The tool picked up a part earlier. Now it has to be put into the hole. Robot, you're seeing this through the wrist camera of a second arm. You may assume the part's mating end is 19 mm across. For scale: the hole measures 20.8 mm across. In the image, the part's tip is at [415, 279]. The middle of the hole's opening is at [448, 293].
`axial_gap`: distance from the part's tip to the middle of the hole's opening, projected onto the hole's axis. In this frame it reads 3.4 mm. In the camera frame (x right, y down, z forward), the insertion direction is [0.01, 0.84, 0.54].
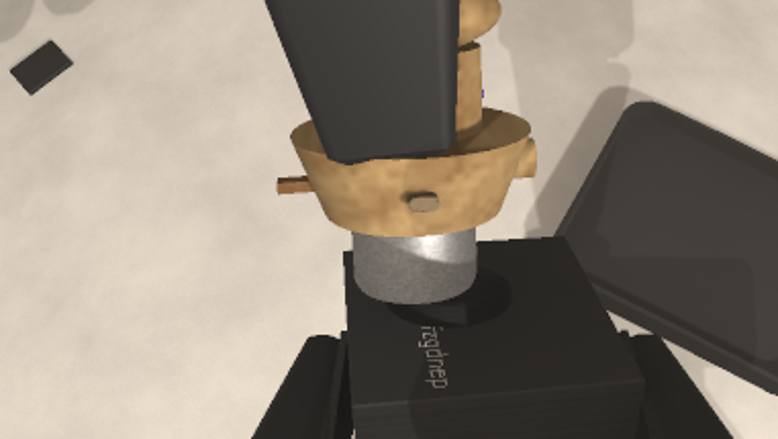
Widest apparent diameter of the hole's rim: 130 px
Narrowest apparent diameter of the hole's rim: 66 px
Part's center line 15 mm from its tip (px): [412, 187]
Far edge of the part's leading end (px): [416, 257]
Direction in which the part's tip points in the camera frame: [0.02, 0.89, 0.46]
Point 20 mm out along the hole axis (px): [447, 177]
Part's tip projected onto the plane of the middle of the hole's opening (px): [416, 297]
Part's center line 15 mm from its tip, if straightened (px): [412, 191]

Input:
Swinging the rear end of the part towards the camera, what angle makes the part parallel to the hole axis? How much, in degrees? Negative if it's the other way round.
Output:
5

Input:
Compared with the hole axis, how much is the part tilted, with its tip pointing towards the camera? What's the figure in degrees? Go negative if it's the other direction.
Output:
5
